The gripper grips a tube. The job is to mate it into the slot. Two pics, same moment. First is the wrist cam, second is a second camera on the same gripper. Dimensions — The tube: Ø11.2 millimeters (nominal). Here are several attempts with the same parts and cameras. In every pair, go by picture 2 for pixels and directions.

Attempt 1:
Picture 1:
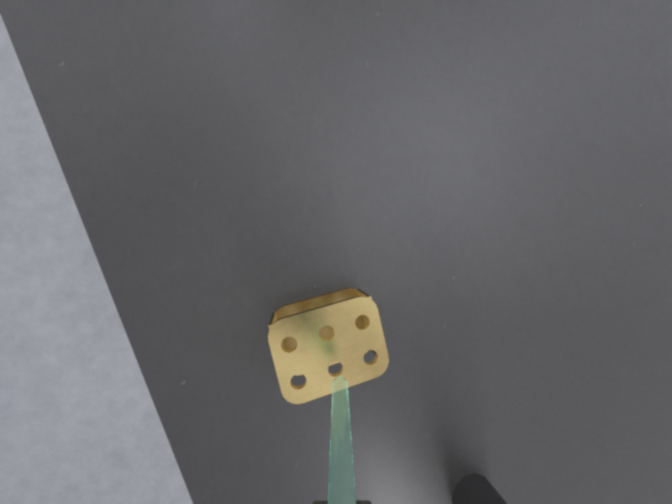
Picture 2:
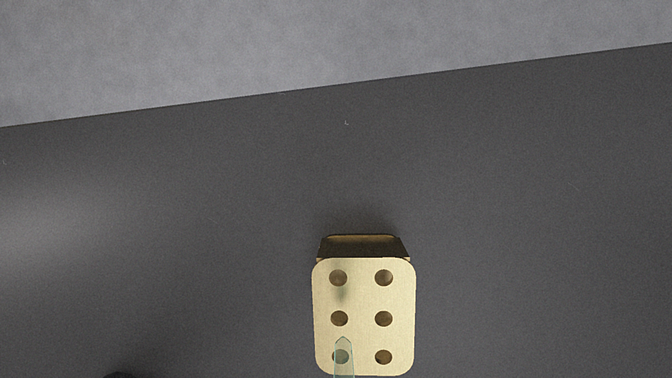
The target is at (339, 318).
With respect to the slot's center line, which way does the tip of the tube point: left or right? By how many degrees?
Left, 2°
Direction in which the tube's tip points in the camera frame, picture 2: [0.01, -0.01, 1.00]

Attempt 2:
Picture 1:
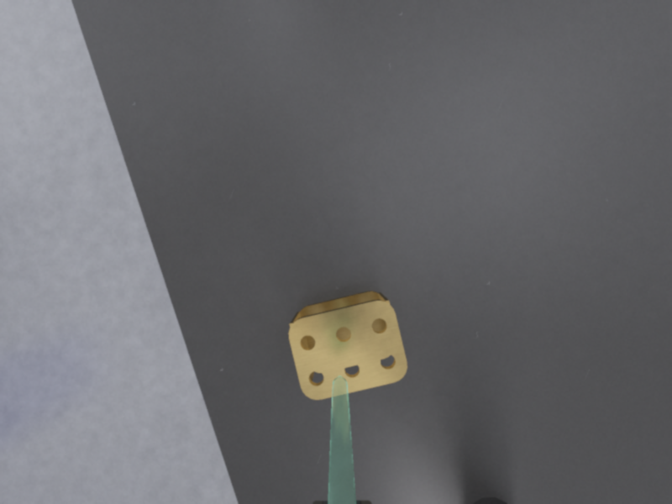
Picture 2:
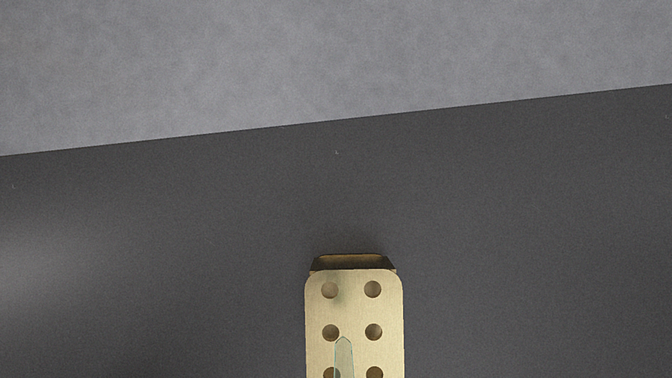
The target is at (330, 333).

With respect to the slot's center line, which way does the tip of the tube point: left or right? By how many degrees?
0°
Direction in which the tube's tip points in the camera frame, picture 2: [0.01, -0.01, 1.00]

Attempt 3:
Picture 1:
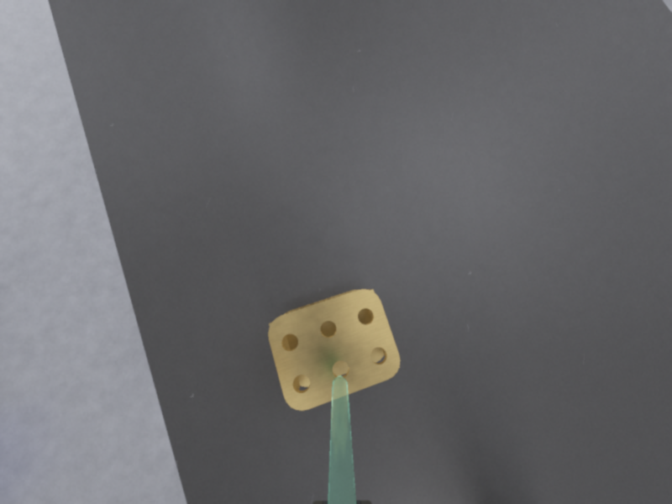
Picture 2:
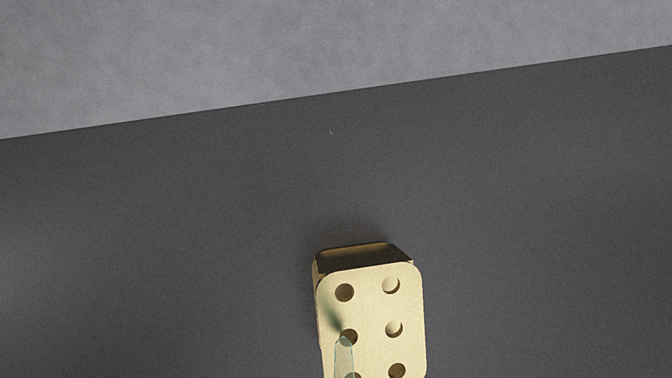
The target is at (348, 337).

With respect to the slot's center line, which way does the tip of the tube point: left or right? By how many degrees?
Right, 7°
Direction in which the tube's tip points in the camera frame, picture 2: [0.01, -0.01, 1.00]

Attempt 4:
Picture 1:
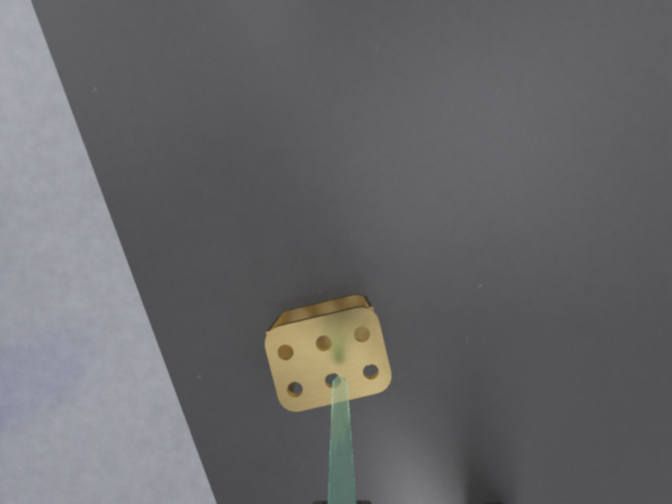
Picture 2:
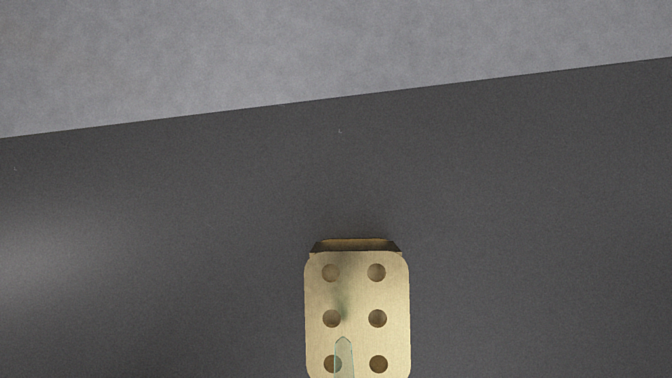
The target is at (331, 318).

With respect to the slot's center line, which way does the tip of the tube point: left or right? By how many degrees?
Left, 2°
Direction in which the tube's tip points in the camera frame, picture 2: [0.01, -0.01, 1.00]
